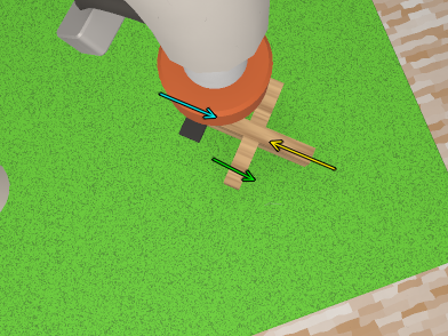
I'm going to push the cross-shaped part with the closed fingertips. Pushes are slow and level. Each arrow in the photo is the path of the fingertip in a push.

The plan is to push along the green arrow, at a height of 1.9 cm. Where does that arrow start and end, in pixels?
From (213, 159) to (253, 179)

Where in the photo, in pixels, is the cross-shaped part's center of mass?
(253, 134)

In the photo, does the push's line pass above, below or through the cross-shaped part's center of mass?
Below it

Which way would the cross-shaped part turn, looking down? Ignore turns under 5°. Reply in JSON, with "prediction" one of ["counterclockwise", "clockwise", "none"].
{"prediction": "counterclockwise"}
